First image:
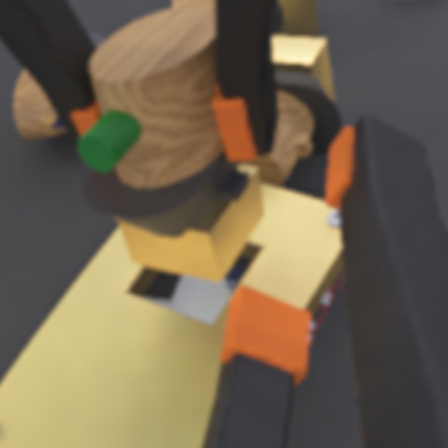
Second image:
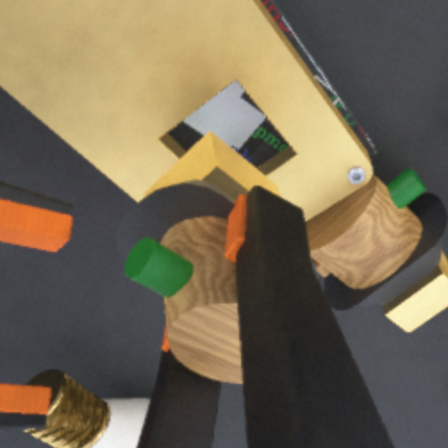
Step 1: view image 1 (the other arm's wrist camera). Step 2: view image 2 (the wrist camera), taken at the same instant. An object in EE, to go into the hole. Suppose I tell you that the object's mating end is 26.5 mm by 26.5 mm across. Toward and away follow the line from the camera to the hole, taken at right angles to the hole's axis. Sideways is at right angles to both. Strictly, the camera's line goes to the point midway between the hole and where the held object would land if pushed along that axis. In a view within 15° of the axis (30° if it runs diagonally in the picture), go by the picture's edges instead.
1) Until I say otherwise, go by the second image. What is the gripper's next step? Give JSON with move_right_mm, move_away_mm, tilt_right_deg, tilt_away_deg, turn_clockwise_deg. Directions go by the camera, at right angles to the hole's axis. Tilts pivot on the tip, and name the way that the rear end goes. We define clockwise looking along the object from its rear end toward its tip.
{"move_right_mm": 5.2, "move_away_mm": -3.2, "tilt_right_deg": -6, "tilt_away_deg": -2, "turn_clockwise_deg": 5}
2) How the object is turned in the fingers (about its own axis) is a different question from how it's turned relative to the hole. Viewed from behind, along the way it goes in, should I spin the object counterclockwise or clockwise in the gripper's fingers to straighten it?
counterclockwise
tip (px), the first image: (199, 240)
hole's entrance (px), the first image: (194, 268)
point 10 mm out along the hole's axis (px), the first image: (186, 244)
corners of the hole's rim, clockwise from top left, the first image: (180, 219), (263, 246), (211, 324), (125, 291)
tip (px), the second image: (212, 186)
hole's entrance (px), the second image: (229, 148)
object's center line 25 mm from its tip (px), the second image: (222, 247)
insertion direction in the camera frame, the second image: [-0.12, -0.76, 0.64]
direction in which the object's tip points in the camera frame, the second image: [-0.22, -0.78, 0.59]
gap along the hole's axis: 15.2 mm
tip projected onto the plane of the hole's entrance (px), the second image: (212, 156)
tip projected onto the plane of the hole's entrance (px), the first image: (210, 277)
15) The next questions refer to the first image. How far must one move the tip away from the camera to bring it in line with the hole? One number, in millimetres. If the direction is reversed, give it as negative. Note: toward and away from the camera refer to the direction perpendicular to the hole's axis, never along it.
4.9
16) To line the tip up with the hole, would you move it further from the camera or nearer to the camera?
further
